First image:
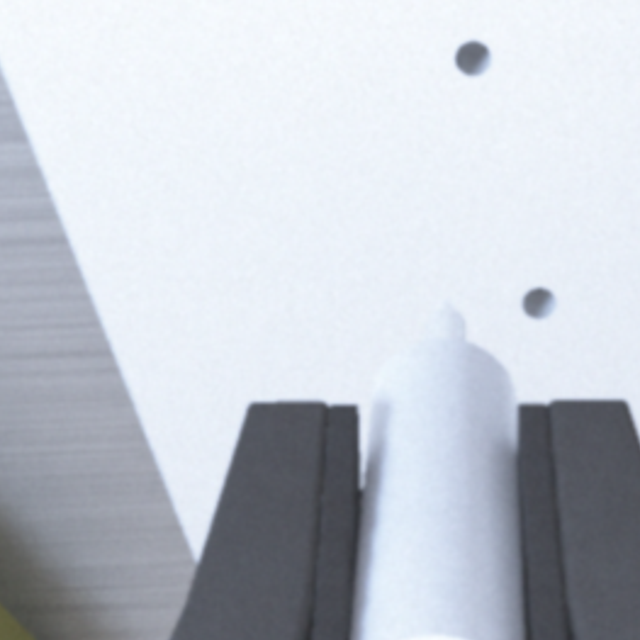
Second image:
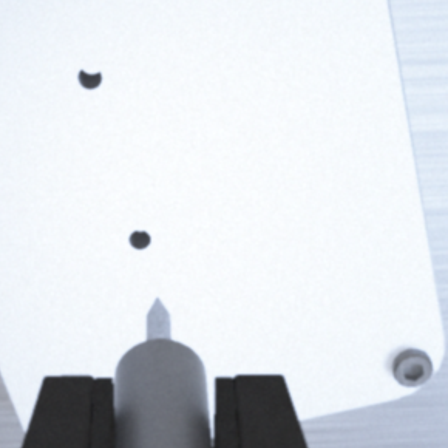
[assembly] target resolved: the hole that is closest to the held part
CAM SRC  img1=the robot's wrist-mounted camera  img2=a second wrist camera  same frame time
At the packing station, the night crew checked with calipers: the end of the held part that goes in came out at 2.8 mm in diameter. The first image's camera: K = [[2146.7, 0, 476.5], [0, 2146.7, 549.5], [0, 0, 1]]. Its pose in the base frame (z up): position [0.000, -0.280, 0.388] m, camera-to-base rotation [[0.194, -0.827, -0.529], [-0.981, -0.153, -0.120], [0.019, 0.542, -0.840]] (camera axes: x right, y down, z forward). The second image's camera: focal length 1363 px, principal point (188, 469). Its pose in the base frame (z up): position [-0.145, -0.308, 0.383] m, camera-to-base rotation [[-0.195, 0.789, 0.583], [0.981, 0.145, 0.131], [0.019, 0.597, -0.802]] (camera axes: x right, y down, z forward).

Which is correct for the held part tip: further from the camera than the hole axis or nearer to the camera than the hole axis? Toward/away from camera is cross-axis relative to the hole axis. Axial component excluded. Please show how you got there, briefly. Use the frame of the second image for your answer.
The second image: tip at (157, 298), hole at (139, 239)
The first image: tip at (446, 300), hole at (473, 58)
Let g be the gap along the axis, d the offset away from the second image's camera, and s the offset to the right in the second image
s ≈ 2.3 mm
In the second image it looks 6.5 mm out along the axis: 0.46 g + 0.89 d - 0.01 s = 6.5
In the first image it looks 17.2 mm out along the axis: 0.34 g - 0.94 d - 0.07 s = 17.2
Solving: g = 29.4 mm, d = -7.8 mm
So: nearer

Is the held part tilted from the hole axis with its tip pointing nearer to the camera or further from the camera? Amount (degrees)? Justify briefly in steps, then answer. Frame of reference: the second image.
If it were straight, the held part would be seen about 30° from end-on
It's seen about 31° from end-on
Its tail end leans 31 - 30 = 1° further from the camera, so its tip points nearer to the camera
So: nearer, 1°
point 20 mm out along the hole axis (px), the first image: (477, 151)
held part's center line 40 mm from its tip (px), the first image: (438, 595)
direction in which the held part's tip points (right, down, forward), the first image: [0.00, -0.52, 0.85]
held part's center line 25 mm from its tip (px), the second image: (162, 426)
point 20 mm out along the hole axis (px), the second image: (138, 314)
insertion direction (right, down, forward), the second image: [-0.02, -0.60, 0.80]
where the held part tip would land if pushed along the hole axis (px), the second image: (157, 187)
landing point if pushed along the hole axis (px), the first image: (444, 146)
